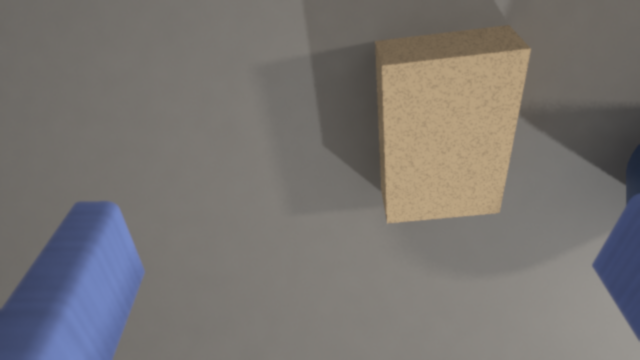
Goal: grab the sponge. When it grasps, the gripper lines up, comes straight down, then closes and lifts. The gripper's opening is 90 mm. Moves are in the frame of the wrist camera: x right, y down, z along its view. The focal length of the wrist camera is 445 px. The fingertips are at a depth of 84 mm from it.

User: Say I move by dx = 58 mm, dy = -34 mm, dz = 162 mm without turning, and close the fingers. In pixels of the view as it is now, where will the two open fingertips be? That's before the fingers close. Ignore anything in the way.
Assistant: (360, 139) and (523, 137)

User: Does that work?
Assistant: Yes

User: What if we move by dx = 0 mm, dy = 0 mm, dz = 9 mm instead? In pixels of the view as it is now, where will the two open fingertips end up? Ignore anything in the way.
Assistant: (150, 235) and (582, 228)

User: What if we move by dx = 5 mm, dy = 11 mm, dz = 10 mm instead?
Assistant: (176, 289) and (603, 282)

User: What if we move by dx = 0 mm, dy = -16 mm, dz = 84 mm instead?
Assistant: (226, 167) and (464, 163)

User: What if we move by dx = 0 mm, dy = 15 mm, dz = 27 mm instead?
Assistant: (178, 288) and (539, 282)

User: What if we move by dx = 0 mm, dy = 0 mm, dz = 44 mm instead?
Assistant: (196, 220) and (511, 215)

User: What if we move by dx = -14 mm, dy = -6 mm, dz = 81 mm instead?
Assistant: (186, 195) and (429, 191)

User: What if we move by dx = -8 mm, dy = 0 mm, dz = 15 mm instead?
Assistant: (127, 231) and (531, 225)
